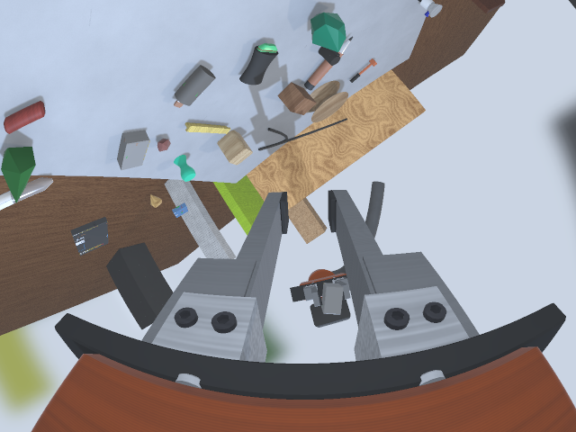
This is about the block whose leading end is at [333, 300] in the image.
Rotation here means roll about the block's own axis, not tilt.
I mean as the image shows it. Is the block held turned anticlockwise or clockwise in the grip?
Clockwise

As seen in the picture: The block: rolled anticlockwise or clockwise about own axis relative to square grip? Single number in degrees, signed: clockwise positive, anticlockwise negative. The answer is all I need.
+18
